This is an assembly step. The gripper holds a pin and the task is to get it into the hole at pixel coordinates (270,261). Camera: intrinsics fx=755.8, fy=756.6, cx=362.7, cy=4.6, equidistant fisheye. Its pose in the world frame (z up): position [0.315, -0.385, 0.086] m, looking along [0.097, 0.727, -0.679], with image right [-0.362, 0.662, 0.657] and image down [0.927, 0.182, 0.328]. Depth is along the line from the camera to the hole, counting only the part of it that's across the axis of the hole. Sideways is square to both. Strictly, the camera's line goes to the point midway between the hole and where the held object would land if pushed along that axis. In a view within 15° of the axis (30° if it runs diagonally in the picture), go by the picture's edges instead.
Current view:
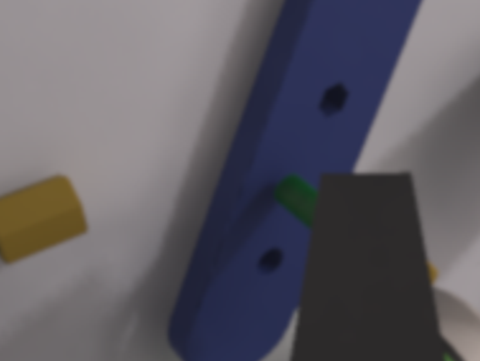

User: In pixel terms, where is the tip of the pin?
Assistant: [288, 188]

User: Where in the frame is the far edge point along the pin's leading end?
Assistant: [295, 196]

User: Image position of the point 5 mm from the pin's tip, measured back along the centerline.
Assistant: [307, 204]

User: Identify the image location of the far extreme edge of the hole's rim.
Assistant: [278, 267]

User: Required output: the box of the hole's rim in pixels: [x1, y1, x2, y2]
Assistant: [256, 247, 283, 274]

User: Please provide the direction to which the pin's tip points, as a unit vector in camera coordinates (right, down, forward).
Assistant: [-0.66, -0.33, 0.68]

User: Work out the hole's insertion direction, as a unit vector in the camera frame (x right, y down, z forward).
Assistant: [-0.66, -0.33, 0.68]

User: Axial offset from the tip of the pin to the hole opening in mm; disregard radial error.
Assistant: 2 mm

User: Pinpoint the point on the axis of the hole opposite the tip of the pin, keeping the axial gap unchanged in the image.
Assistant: [277, 267]

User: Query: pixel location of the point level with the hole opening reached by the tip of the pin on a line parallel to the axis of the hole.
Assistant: [280, 182]

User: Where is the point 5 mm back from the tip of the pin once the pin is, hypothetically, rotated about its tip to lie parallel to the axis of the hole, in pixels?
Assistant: [307, 204]

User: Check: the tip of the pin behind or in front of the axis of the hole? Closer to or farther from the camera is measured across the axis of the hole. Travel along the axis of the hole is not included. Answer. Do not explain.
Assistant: in front

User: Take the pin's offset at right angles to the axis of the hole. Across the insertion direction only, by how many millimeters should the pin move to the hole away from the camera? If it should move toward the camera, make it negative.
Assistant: +12 mm

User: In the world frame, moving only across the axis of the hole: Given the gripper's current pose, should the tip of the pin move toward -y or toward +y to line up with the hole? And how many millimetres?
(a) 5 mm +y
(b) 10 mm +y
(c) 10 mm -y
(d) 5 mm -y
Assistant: a

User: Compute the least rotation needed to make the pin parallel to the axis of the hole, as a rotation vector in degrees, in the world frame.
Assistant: [0, 0, 0]

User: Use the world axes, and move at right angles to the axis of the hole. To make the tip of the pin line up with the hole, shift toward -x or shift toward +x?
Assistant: +x

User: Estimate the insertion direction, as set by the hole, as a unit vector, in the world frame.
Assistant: [0.00, 0.00, -1.00]

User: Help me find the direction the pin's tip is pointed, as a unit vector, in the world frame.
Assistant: [0.00, 0.00, -1.00]

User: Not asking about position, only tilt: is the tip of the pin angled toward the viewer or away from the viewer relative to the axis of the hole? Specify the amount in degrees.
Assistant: 0 degrees
